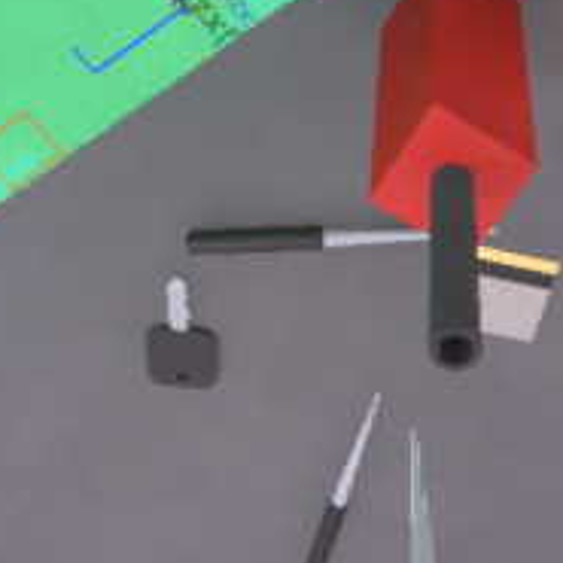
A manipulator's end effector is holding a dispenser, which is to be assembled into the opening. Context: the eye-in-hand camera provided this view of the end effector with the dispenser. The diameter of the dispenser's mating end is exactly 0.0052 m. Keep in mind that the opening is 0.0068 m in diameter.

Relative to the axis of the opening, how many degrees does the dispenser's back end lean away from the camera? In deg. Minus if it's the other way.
-1

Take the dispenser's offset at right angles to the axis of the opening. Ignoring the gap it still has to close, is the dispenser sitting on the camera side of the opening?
No

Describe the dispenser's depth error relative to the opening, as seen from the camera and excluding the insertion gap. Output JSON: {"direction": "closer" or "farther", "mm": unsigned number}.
{"direction": "farther", "mm": 15.4}
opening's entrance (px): (455, 350)
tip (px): (413, 431)
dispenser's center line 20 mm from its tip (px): (418, 500)
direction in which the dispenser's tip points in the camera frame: [-0.06, -0.69, 0.72]
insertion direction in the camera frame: [0.00, -0.71, 0.70]
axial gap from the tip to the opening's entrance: 4.8 mm
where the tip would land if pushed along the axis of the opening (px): (413, 415)
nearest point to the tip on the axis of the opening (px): (455, 366)
